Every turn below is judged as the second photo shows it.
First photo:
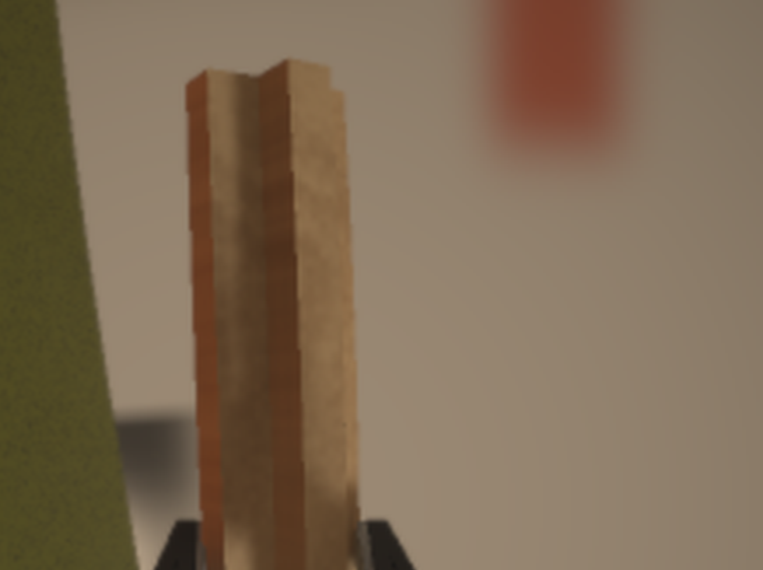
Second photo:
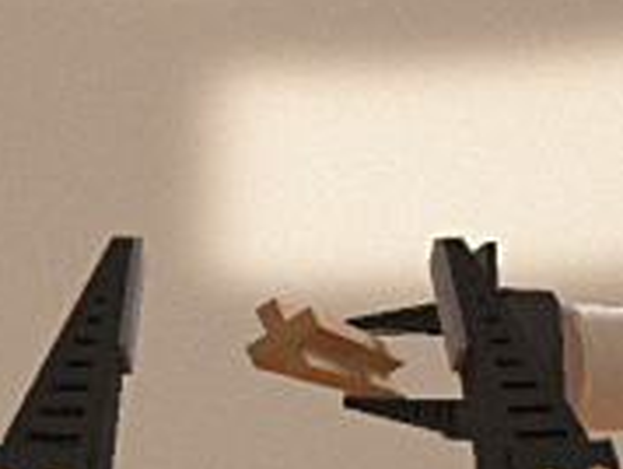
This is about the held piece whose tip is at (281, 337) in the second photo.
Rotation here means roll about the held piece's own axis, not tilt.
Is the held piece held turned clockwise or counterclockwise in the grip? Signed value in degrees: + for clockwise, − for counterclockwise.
-29
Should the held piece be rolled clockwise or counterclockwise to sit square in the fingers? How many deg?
29° clockwise
